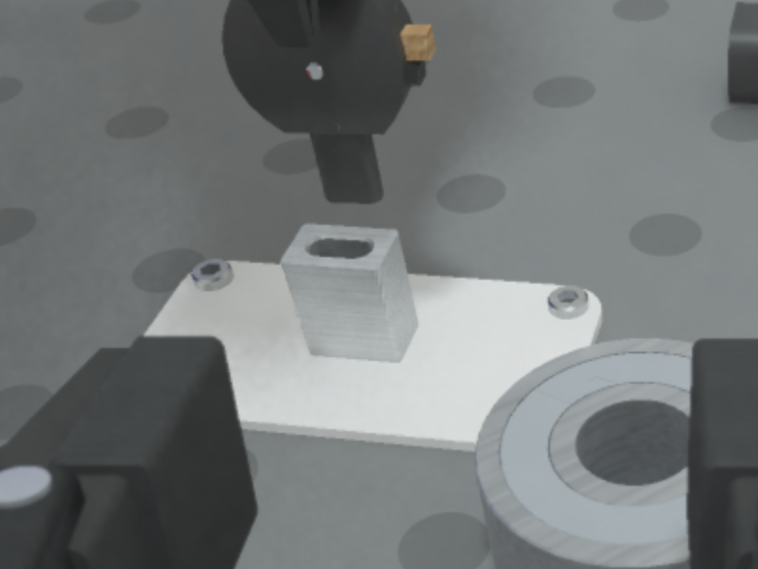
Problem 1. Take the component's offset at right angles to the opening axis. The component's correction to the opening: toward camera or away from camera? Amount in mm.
Away from camera, 2 mm.

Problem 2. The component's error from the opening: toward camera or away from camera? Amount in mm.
Toward camera, 2 mm.

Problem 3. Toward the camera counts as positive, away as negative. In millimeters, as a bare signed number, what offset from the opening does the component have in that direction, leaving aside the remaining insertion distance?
2

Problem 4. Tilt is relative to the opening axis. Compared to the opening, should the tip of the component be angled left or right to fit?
Right.

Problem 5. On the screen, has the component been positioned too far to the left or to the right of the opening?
It has been positioned too far to the right.

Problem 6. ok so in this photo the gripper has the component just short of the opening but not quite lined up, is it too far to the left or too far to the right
too far to the right

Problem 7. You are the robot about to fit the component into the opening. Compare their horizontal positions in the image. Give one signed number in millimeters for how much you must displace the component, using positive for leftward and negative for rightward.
+4 mm

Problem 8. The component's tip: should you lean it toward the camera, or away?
away
